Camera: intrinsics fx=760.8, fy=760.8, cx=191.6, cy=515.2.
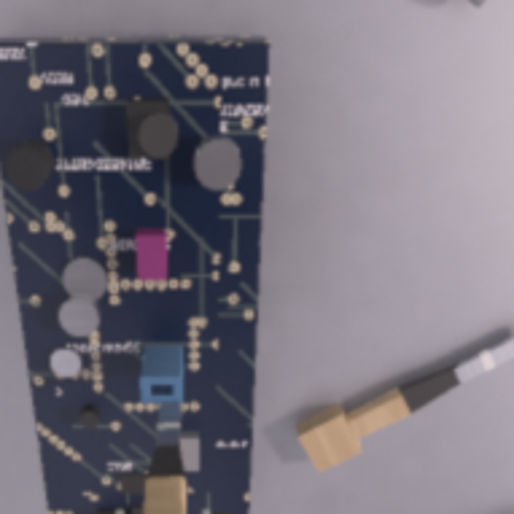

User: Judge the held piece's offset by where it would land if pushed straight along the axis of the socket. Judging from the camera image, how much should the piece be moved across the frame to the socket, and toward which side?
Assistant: 1.7 mm toward the left
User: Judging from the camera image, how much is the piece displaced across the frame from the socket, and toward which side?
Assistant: 1.7 mm toward the right
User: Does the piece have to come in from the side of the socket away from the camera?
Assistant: Yes
